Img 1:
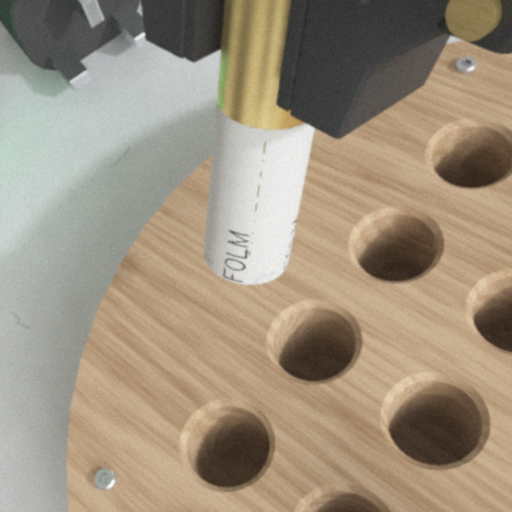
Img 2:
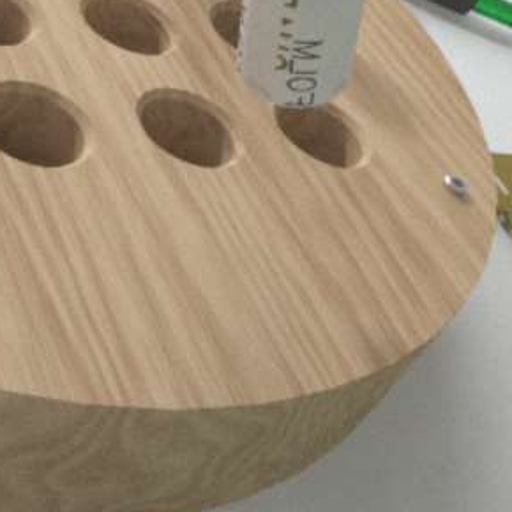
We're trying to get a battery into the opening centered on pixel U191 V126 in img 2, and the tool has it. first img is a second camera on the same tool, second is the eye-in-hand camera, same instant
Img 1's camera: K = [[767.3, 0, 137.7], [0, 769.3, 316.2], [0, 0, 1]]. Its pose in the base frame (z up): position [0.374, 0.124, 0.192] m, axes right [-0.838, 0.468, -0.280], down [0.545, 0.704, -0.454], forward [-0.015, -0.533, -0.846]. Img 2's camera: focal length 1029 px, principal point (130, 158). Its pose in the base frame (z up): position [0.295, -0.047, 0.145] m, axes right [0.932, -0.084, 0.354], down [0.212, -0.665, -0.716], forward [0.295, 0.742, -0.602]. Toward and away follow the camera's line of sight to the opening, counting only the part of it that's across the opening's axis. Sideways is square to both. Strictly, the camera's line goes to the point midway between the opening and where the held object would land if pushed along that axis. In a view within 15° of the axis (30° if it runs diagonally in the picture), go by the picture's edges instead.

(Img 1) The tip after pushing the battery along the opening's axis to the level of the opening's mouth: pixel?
(262, 311)
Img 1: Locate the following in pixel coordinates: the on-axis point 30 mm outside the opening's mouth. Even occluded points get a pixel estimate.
(296, 256)
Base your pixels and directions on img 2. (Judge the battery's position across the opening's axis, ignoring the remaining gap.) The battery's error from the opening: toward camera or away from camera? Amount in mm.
Toward camera, 7.9 mm.
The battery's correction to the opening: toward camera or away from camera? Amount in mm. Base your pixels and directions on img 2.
Away from camera, 7.9 mm.
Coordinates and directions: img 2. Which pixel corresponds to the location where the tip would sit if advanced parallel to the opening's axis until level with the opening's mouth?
(227, 182)
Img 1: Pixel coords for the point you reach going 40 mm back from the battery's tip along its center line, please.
(277, 31)
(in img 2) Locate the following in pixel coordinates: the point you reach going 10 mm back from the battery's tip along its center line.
(302, 8)
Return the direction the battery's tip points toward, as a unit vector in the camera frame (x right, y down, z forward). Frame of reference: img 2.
[0.00, 0.68, 0.73]
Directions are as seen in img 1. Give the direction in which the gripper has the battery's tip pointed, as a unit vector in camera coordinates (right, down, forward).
[0.00, 0.68, 0.73]
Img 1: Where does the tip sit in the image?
(245, 256)
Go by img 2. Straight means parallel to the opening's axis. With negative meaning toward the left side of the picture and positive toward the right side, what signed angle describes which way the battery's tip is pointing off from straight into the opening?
+16°
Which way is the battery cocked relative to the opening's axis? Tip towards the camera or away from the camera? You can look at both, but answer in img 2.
away
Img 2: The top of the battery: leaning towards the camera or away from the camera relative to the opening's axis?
towards
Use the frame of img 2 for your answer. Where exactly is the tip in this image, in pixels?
(292, 70)
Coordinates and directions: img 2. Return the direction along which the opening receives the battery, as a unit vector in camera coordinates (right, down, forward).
[-0.35, 0.72, 0.60]
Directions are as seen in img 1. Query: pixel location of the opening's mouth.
(313, 341)
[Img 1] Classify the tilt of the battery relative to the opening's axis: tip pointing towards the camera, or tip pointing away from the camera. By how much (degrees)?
towards, 13°
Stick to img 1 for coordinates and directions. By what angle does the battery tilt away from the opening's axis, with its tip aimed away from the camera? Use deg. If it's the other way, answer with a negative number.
-13
